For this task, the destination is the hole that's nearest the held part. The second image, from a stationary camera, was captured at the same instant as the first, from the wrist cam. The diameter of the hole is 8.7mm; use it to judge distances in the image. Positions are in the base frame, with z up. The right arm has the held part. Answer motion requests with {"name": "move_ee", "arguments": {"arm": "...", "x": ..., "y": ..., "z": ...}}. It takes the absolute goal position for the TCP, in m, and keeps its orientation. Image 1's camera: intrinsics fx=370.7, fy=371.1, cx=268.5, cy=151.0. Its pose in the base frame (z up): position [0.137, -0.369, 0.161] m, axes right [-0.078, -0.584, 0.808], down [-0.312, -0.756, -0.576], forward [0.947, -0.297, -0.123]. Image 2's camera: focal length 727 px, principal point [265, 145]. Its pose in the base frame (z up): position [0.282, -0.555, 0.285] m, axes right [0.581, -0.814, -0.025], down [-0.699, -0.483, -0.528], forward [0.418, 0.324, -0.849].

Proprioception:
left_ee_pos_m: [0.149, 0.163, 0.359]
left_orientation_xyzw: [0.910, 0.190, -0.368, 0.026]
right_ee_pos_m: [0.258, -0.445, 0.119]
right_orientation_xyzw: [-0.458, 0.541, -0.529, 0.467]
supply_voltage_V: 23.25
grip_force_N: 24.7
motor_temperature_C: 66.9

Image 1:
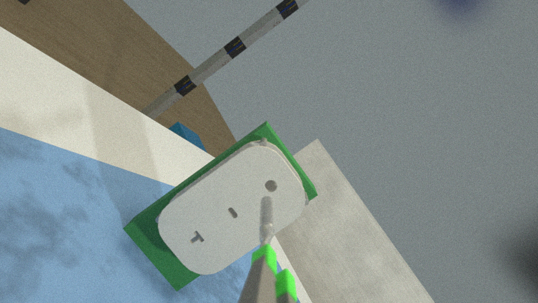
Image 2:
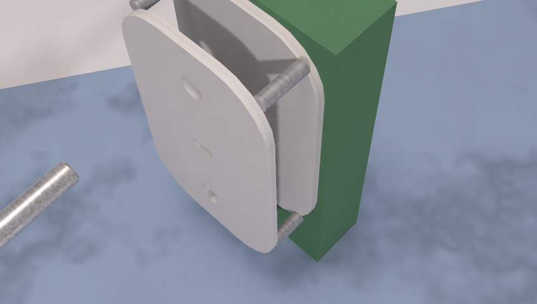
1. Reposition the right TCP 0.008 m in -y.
{"name": "move_ee", "arguments": {"arm": "right", "x": 0.258, "y": -0.453, "z": 0.119}}
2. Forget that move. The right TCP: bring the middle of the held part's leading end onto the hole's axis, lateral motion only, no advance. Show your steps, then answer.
Now at [0.258, -0.445, 0.119]
Move by [-0.001, -0.004, 0.000]
x: 0.258 - 0.001 = 0.257
y: -0.445 - 0.004 = -0.449
z: 0.119 + 0.000 = 0.119
Final answer: {"name": "move_ee", "arguments": {"arm": "right", "x": 0.257, "y": -0.449, "z": 0.119}}
